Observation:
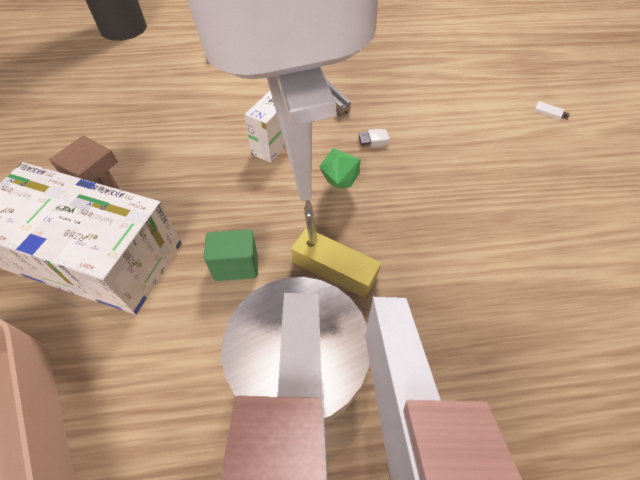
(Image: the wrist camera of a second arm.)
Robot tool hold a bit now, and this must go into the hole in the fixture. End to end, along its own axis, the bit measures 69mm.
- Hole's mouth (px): (310, 243)
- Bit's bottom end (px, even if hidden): (313, 241)
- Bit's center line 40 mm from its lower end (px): (307, 202)
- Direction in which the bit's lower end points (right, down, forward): [0.08, 0.64, 0.76]
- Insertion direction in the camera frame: [-0.02, 0.56, 0.83]
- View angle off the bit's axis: 40 degrees
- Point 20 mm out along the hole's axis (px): (310, 227)
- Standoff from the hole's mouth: 1.5 mm
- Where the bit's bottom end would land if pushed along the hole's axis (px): (313, 242)
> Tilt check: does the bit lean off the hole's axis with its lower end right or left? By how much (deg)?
Right, 6 degrees
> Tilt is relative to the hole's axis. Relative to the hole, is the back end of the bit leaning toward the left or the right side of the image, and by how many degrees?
Toward the left side, 6 degrees
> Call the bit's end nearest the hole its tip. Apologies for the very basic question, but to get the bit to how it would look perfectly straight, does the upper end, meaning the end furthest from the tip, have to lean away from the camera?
No
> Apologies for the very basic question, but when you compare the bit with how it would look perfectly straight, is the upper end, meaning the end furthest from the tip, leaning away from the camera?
Yes
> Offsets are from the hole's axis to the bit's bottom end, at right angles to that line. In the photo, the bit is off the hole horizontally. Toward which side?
The right side
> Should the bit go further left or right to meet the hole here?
left
